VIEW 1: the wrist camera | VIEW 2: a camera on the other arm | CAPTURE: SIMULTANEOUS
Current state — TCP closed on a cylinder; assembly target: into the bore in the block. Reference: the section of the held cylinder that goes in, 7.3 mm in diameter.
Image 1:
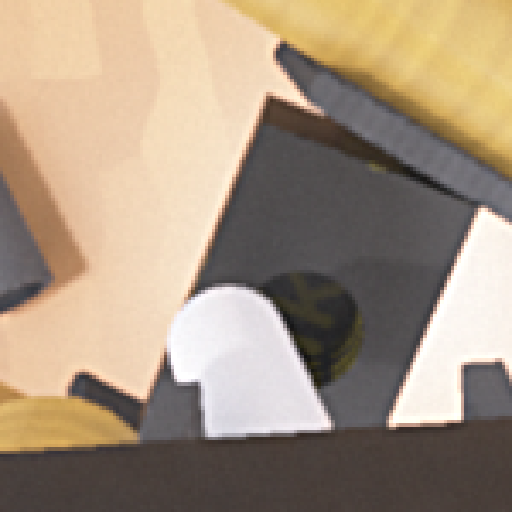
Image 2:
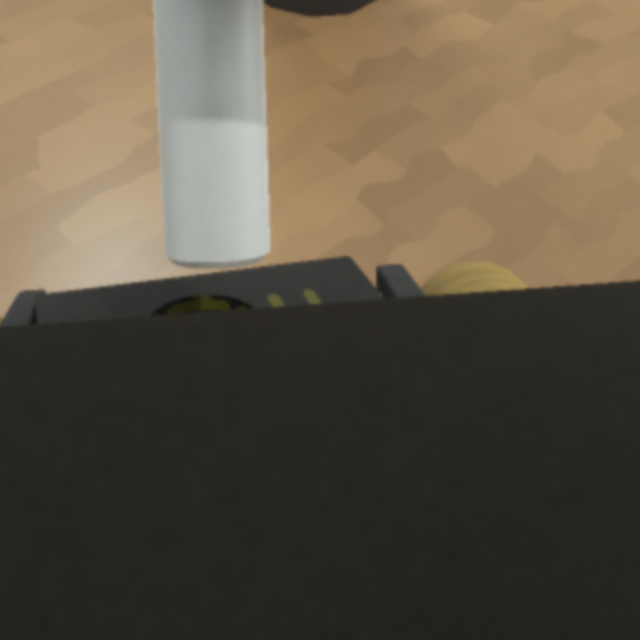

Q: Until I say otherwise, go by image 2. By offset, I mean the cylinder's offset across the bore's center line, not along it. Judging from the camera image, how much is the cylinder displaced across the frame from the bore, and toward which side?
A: 1.1 mm toward the right

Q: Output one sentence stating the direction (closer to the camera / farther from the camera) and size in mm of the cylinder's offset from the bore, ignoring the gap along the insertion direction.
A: The cylinder is 5.0 mm closer to the camera.

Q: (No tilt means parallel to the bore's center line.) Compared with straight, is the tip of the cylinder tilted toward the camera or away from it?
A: The tip is tilted 14° toward the camera.

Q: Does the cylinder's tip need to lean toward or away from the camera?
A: It needs to lean away from the camera.

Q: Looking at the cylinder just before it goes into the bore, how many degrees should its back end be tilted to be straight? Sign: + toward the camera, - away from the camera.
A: +14°
